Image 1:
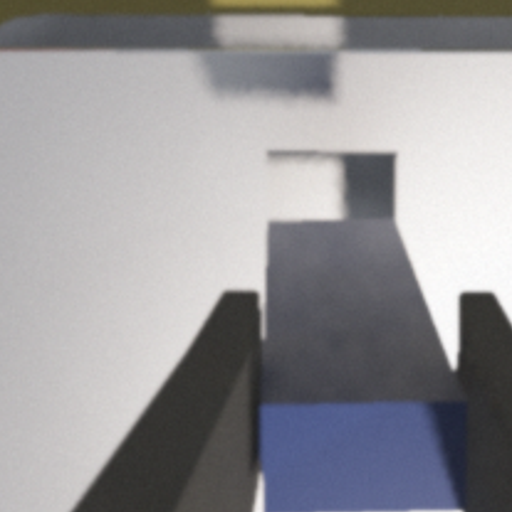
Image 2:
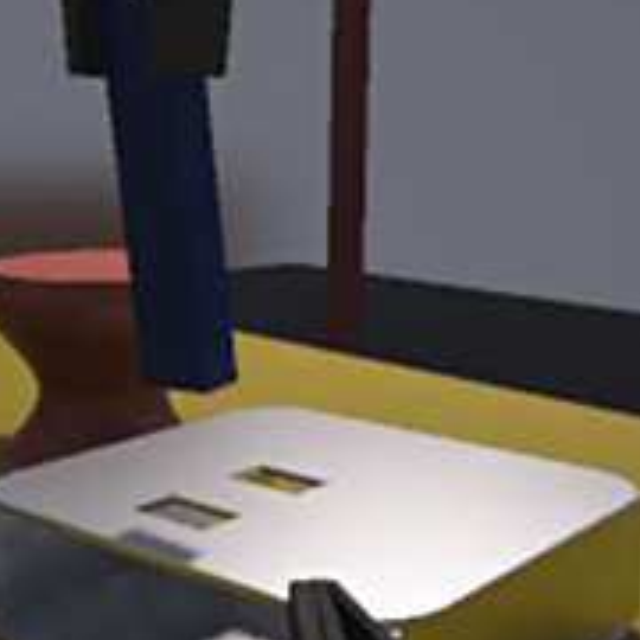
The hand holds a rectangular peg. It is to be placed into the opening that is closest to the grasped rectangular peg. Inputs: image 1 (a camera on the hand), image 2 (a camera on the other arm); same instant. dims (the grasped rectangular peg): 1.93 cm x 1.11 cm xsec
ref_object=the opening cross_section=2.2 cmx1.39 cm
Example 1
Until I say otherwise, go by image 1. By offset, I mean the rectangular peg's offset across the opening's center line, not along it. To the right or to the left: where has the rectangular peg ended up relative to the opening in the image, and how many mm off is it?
To the right, 1 mm
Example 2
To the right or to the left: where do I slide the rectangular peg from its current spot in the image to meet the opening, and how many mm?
To the left, 1 mm
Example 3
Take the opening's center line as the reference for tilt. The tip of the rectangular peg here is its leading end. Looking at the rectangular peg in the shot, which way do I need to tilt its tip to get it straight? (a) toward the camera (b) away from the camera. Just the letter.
a
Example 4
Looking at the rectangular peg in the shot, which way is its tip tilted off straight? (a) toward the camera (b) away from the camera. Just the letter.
b
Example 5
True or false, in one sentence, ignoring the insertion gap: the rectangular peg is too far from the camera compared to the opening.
True, it is too far from the camera.
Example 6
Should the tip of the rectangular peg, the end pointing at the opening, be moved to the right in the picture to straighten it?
Yes
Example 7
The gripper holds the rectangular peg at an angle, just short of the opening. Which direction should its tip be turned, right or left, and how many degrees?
Right, 3 degrees
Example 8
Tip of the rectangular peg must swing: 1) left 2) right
2
